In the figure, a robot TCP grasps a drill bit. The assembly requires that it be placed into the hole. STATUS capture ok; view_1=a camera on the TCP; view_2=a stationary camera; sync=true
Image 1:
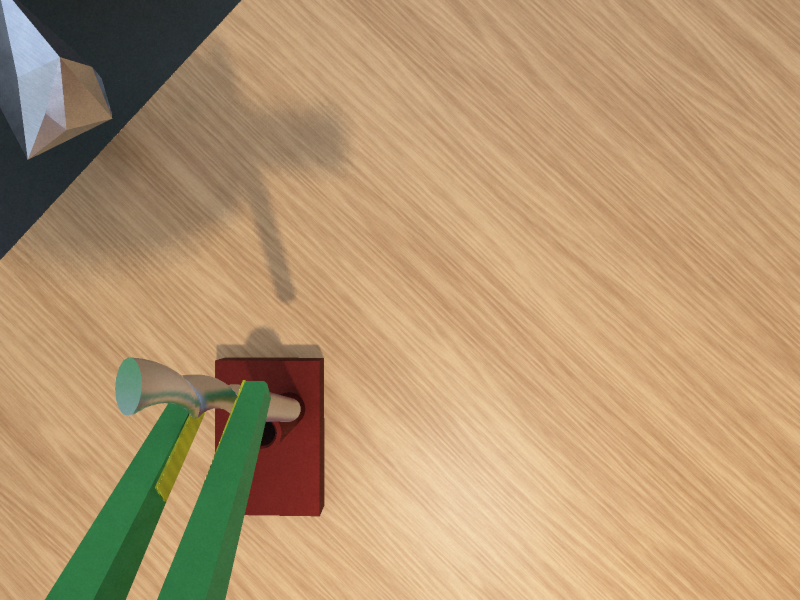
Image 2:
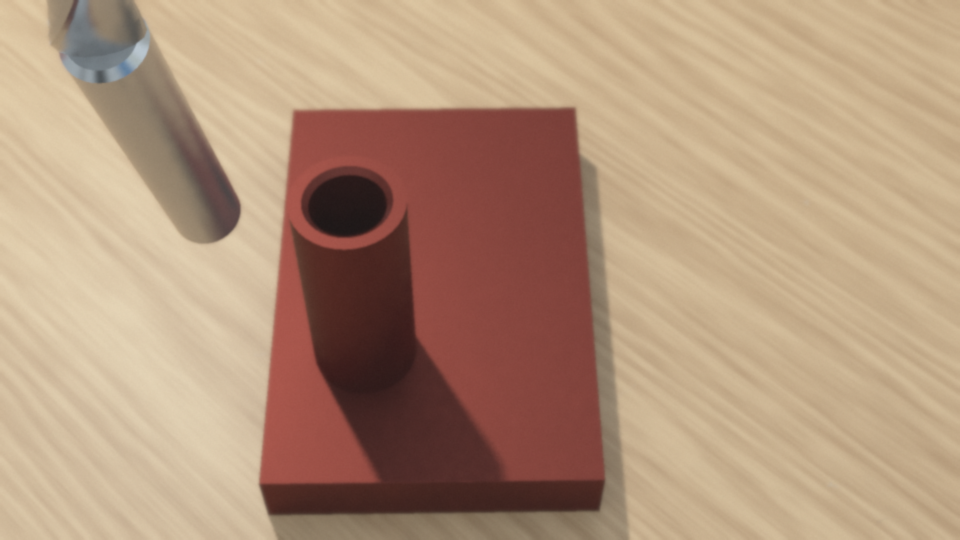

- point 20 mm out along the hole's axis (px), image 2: [336, 119]
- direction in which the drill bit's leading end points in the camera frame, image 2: [0.03, 0.33, 0.94]
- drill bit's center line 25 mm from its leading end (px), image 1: [273, 407]
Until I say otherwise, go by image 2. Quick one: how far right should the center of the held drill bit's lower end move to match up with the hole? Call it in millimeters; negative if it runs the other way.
21.6
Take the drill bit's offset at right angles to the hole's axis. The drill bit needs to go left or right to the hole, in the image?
Right
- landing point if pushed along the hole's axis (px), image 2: [225, 277]
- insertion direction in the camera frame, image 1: [0.04, 0.01, 1.00]
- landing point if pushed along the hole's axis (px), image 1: [299, 401]
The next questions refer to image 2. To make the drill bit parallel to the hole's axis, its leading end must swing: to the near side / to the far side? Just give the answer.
near side
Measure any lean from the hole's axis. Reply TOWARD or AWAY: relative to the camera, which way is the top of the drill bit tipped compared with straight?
TOWARD
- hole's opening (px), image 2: [347, 201]
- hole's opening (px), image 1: [261, 432]
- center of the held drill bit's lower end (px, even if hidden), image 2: [208, 214]
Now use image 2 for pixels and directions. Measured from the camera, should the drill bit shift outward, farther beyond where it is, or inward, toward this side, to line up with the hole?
Outward
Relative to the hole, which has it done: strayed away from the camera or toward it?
toward
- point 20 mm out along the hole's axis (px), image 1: [244, 447]
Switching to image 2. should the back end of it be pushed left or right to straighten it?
right
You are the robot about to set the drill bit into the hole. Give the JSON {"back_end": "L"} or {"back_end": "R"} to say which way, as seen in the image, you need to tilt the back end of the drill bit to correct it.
{"back_end": "R"}
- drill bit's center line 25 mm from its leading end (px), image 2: [165, 143]
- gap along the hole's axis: 16.4 mm
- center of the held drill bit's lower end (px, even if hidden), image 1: [289, 409]
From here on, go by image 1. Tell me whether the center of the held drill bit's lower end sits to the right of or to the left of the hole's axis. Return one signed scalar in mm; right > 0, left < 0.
18.6
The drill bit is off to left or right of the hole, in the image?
Right
